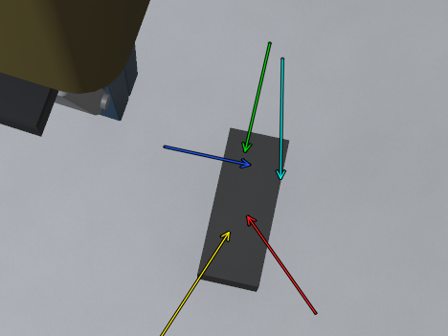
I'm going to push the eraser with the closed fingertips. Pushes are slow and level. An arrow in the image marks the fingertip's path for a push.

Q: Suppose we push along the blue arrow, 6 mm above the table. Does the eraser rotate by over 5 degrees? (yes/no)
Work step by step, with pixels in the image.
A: The push goes from (164, 146) to (249, 164).
In the image, it goes mostly right.
The center of mass is at (243, 209).
The push's line passes above the center of mass.
Pushing right, above the center of mass, turns it clockwise.
Answer: yes
